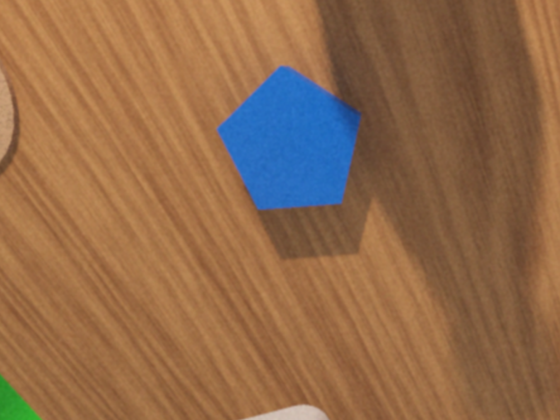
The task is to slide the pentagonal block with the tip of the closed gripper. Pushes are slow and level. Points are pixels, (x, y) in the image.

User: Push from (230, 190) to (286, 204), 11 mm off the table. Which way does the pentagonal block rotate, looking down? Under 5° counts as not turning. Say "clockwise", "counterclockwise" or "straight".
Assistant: counterclockwise

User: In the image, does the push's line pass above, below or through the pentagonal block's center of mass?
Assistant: Below it

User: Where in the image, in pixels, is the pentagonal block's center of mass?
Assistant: (295, 143)
